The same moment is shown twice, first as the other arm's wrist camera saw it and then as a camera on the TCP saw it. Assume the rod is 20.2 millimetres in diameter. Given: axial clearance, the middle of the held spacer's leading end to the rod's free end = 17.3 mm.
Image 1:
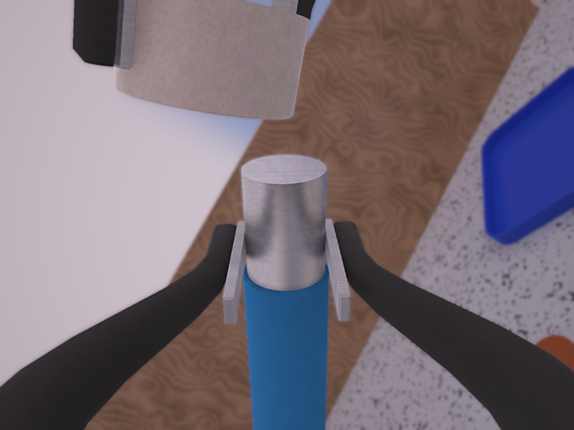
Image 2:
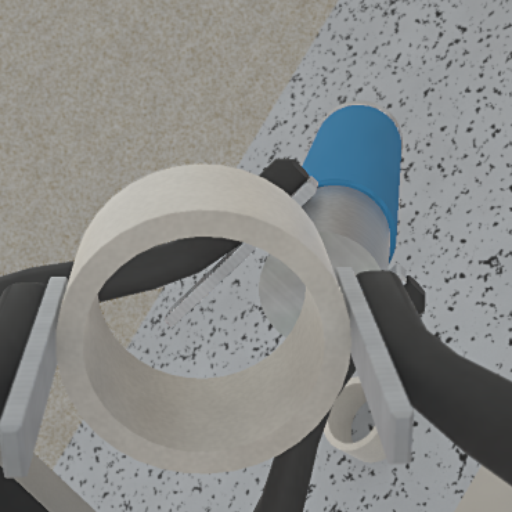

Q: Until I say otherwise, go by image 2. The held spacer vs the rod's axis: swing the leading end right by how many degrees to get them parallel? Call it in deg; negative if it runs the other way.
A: 13

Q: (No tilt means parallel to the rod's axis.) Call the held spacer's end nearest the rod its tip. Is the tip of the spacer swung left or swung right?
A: It's swung left.

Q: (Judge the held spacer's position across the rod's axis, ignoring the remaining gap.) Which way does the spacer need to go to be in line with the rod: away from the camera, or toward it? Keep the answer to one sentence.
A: It needs to go away from the camera.
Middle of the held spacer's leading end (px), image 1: (206, 101)
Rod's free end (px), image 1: (283, 168)
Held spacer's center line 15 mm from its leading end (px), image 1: (215, 25)
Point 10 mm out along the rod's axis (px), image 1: (282, 126)
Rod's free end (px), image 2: (321, 292)
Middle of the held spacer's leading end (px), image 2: (201, 286)
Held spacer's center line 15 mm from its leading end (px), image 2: (203, 334)
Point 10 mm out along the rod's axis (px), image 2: (315, 316)
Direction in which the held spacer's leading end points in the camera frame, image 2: [-0.02, -0.36, 0.93]
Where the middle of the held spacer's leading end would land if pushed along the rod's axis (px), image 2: (224, 247)
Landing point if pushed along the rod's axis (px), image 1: (213, 178)

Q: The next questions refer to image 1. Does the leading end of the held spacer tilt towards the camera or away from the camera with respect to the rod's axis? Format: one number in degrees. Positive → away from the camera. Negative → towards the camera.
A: -6

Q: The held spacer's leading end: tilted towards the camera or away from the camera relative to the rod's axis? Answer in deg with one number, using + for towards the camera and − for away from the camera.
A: 6

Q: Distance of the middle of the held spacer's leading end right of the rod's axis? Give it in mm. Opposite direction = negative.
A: -16

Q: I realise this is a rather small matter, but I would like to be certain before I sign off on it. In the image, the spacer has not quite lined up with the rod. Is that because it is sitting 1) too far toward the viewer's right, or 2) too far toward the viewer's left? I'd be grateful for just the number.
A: 2

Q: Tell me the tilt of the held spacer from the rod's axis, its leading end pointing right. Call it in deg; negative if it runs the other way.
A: -12

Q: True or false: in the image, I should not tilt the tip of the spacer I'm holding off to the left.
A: True
